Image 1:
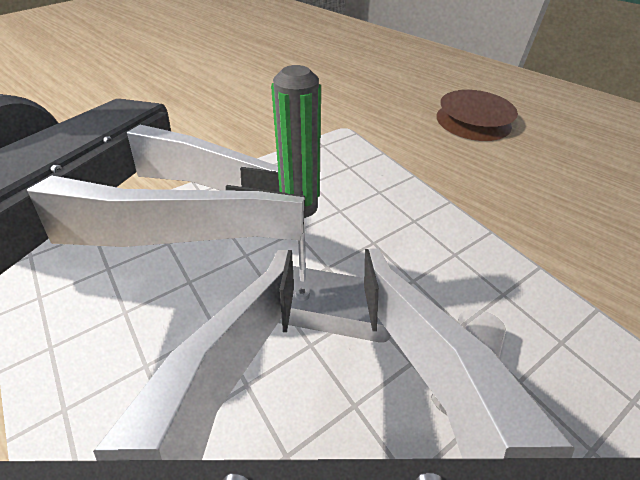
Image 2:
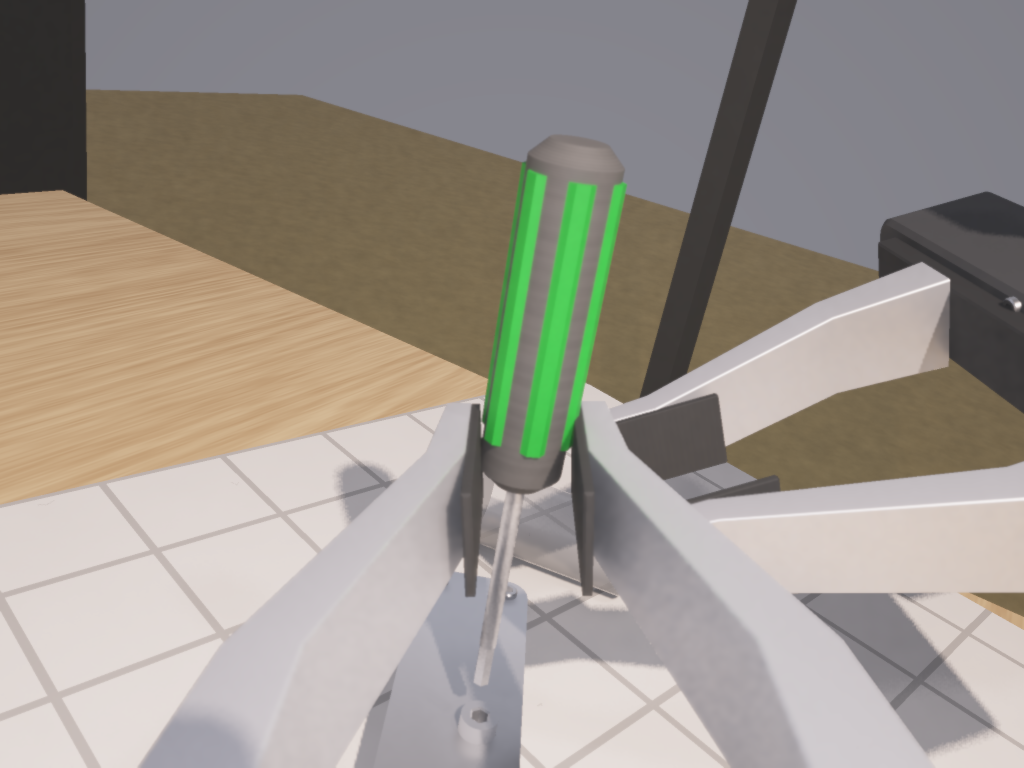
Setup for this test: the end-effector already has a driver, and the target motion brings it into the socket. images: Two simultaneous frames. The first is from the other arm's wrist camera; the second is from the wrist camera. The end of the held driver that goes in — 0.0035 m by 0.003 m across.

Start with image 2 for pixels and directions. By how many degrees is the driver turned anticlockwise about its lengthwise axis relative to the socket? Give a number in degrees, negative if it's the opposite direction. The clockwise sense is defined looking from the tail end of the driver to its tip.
+2
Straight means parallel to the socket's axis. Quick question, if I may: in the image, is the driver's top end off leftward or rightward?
It is off 2° leftward.
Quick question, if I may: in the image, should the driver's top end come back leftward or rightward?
It should come back 2° rightward.
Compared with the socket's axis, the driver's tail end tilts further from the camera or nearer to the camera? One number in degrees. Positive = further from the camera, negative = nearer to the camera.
-1
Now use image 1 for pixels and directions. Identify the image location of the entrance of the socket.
(302, 290)
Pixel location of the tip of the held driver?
(302, 279)
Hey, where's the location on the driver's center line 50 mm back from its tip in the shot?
(300, 210)
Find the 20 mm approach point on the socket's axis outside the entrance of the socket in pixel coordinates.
(301, 268)
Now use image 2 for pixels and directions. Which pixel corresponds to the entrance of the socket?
(480, 714)
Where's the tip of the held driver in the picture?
(480, 681)
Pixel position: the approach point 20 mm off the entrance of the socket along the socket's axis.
(496, 641)
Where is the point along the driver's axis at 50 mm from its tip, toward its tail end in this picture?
(518, 476)
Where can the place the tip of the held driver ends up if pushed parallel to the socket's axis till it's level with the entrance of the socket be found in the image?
(473, 713)
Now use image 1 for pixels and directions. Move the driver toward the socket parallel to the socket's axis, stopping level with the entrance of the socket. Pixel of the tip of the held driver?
(303, 288)
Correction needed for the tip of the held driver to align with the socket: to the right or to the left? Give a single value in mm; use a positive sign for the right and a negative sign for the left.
-0.5
